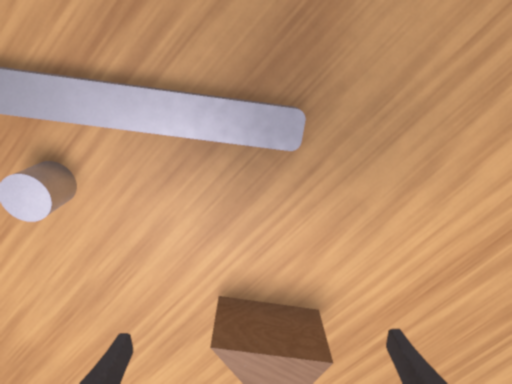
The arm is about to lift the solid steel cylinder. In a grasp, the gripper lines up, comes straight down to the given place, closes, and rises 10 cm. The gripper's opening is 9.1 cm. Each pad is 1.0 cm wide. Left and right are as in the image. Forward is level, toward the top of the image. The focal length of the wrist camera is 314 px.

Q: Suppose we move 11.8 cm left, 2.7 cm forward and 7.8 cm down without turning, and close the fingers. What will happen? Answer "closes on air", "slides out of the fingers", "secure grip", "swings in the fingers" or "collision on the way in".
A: secure grip

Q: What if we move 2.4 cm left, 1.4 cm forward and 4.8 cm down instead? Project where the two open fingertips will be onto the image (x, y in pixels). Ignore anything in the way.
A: (114, 240) and (302, 237)
